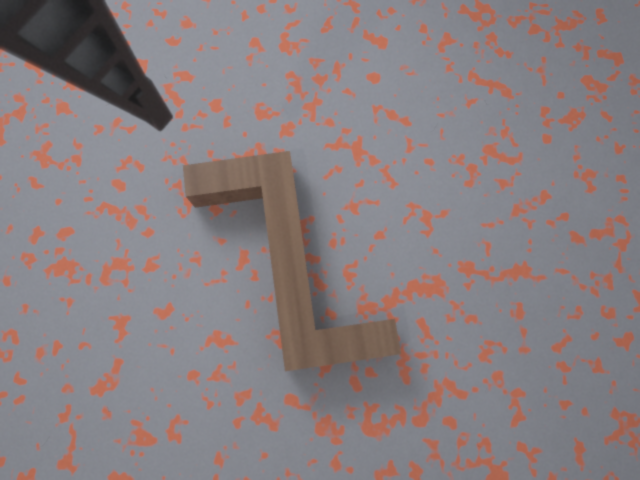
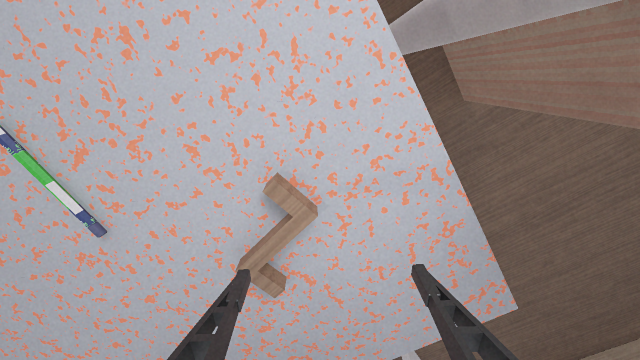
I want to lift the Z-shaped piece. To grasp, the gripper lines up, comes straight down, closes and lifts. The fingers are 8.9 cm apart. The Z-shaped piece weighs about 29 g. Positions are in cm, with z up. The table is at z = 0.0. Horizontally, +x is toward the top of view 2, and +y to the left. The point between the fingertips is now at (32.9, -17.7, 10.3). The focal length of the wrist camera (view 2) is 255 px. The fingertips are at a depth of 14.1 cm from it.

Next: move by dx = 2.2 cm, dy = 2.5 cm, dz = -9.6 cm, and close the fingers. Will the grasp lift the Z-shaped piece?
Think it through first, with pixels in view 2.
Open fingertips: (246, 175) and (348, 172)
Their height above the table: 0.7 cm
Way in: clear.
The fingers overlap it by 1.1 cm from their tips.
They only catch its edge, so the first finger pushes it aside.
Answer: No
